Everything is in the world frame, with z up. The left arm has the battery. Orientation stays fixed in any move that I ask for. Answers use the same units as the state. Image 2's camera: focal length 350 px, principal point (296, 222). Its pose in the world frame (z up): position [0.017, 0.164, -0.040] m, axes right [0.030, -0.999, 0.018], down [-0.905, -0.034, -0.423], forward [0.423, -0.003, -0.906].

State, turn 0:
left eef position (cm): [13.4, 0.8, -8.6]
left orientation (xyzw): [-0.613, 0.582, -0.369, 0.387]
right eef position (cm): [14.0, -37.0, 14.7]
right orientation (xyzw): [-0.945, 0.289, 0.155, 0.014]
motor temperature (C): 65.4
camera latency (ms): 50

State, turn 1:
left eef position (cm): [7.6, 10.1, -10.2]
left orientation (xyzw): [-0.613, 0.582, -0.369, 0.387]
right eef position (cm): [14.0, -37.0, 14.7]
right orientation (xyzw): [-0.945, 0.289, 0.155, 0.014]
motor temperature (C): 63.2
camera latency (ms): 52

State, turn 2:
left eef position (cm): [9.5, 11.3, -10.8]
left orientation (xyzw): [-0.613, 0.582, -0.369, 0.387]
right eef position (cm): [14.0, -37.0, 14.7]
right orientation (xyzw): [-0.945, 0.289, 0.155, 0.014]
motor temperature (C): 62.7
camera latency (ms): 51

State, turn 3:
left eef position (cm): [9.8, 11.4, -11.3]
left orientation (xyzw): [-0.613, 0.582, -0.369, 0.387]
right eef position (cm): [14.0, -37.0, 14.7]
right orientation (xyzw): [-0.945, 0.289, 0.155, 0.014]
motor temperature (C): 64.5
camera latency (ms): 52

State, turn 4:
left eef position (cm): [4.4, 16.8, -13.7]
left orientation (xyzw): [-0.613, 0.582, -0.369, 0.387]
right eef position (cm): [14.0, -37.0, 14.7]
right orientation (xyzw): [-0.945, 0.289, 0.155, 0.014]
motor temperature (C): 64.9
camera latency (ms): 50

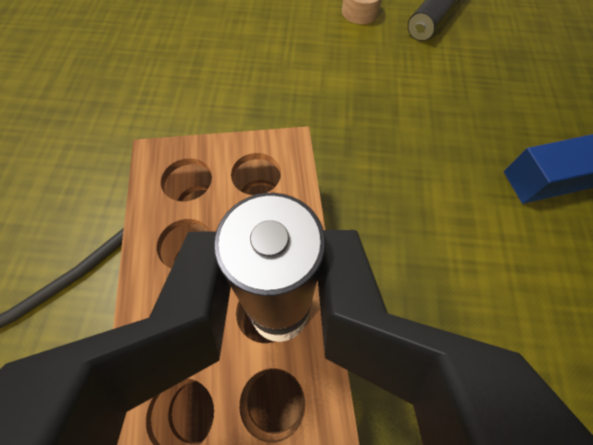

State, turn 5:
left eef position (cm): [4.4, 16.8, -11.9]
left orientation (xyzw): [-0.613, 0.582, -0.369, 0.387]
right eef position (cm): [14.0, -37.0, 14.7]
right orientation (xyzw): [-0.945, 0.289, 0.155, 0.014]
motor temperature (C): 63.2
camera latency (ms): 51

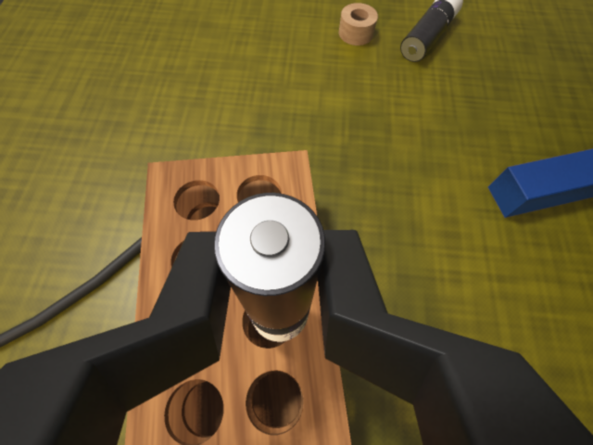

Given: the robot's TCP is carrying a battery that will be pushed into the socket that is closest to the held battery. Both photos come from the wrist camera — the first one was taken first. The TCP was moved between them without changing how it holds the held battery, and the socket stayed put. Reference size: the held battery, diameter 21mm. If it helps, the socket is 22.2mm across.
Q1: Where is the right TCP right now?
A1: [14.0, -37.0, 14.7]

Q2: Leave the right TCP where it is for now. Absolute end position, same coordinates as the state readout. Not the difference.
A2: [14.0, -37.0, 14.7]

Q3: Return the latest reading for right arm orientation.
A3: [-0.945, 0.289, 0.155, 0.014]
